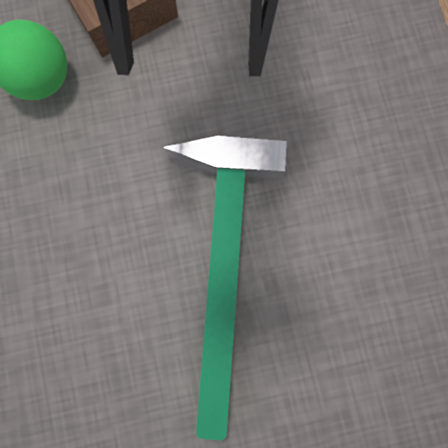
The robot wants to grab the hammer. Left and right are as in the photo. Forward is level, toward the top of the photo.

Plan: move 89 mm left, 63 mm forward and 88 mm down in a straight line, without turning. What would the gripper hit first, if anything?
The ball
